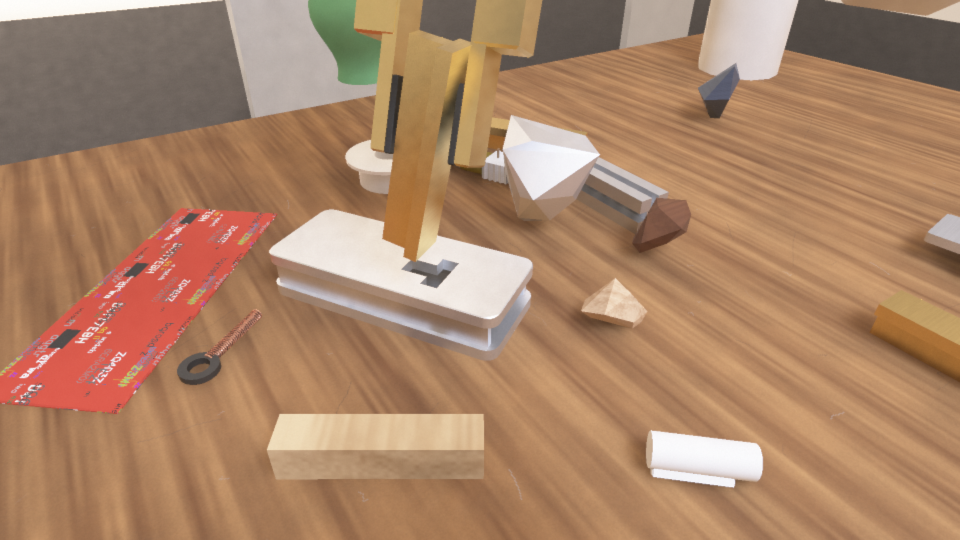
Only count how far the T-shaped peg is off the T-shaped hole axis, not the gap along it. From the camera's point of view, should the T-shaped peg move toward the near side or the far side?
Toward the far side.
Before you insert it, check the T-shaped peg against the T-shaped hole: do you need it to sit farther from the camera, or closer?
Farther
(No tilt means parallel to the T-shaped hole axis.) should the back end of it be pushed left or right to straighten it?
left
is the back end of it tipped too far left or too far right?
right
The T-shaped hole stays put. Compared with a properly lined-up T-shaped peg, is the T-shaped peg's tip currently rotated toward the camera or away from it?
The tip is rotated 2° away from the camera.
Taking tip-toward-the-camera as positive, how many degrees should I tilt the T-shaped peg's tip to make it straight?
2 degrees
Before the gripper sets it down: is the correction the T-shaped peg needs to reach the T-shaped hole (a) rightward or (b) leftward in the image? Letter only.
a
